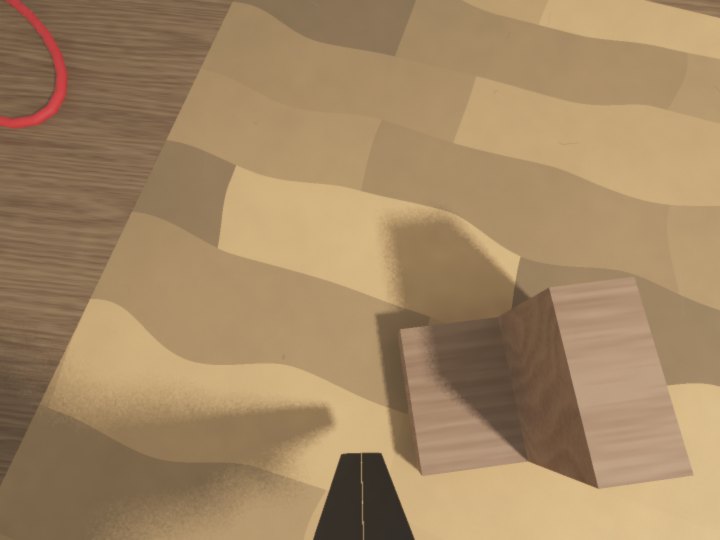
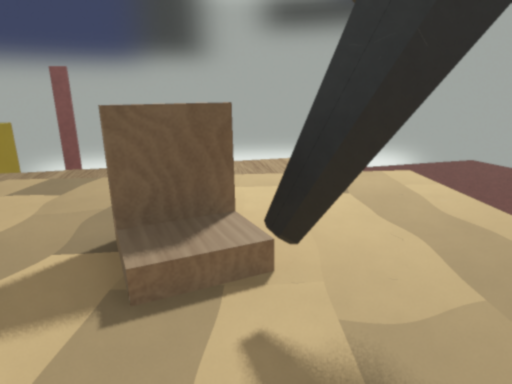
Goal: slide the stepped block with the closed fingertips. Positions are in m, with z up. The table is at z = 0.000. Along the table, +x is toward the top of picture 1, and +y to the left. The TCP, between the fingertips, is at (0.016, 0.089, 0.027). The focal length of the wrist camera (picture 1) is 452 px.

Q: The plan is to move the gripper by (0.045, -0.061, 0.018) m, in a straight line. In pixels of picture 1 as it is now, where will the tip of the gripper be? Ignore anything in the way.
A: (527, 332)

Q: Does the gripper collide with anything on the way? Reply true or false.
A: true
